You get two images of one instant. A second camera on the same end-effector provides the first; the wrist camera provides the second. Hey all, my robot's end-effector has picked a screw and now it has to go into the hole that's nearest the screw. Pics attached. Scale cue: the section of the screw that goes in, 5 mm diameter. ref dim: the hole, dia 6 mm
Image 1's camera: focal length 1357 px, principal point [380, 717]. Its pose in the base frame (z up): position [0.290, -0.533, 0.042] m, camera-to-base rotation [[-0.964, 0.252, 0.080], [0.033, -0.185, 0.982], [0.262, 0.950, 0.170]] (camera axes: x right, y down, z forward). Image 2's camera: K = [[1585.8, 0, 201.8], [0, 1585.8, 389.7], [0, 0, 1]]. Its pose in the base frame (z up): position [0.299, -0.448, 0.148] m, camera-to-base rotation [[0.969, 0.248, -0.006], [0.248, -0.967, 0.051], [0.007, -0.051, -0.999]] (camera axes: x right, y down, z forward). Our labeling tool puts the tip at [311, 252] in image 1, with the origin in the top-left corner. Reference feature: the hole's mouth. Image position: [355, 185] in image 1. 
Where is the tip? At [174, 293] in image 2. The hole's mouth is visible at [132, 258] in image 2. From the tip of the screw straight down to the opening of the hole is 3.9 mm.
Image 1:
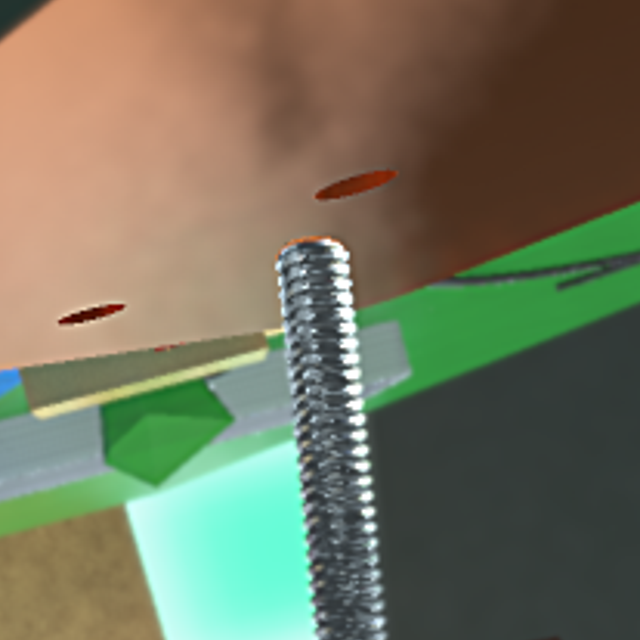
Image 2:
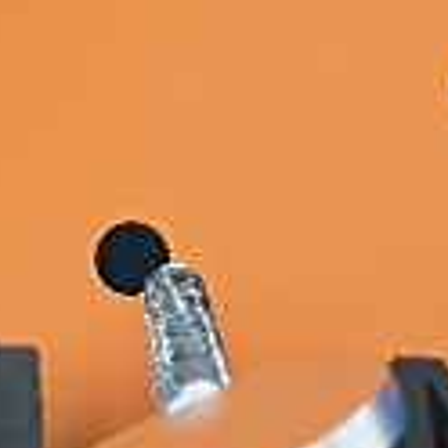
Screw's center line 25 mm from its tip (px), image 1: [346, 606]
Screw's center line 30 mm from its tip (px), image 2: [198, 413]
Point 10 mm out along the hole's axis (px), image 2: [127, 240]
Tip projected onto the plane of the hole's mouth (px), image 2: [174, 299]
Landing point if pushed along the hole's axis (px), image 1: [296, 195]
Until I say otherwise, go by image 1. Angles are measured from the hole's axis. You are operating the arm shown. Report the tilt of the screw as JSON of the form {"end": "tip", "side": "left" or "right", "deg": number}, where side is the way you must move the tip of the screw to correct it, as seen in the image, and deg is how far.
{"end": "tip", "side": "left", "deg": 8}
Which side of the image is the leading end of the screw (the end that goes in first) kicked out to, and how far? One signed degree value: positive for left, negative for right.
-8°
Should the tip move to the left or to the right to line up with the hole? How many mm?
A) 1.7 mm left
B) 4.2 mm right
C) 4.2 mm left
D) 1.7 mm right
B
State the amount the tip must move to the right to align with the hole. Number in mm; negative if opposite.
+4.2
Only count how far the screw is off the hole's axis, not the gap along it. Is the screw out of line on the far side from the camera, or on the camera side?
On the camera side, 2.2 mm.
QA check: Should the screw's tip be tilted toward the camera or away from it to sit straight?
The tip should be tilted 19° toward the camera.
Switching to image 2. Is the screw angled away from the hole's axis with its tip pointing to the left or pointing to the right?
Left
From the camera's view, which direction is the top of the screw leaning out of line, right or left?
Right
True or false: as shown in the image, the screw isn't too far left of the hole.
True
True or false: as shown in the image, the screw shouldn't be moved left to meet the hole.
False
